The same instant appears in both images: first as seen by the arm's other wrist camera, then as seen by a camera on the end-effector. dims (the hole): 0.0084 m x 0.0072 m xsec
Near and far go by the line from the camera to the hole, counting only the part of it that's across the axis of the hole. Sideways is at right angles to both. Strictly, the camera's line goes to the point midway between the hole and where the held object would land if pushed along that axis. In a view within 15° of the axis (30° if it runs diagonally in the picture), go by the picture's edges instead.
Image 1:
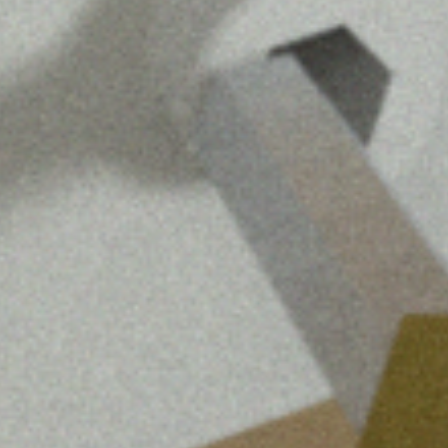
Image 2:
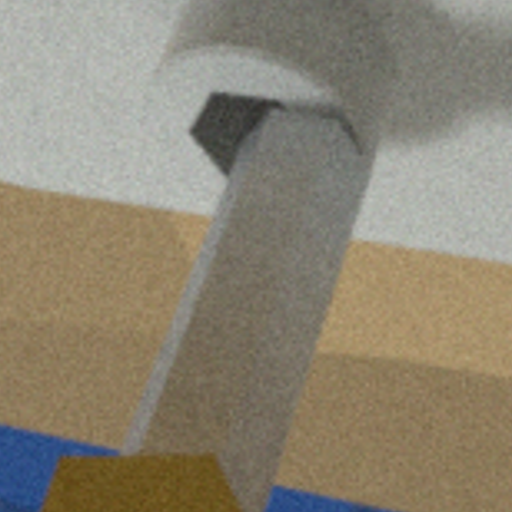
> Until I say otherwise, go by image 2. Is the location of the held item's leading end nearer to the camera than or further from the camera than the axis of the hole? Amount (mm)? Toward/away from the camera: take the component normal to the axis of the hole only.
1.2 mm nearer
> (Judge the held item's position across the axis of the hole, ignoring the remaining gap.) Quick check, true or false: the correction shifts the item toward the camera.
False
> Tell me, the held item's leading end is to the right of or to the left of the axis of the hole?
right
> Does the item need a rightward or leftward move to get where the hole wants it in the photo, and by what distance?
Leftward, 3.2 mm
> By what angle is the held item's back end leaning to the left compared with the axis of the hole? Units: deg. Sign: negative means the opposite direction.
0.0
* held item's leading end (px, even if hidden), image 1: [258, 119]
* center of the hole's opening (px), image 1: [319, 98]
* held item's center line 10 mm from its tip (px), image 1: [323, 219]
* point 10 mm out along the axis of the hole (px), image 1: [388, 196]
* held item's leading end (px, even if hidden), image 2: [308, 151]
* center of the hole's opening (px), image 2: [253, 141]
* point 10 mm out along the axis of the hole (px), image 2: [207, 258]
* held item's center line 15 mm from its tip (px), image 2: [241, 338]
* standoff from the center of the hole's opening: 0.2 mm
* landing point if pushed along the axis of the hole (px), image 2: [308, 149]
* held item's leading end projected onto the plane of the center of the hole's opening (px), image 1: [258, 117]
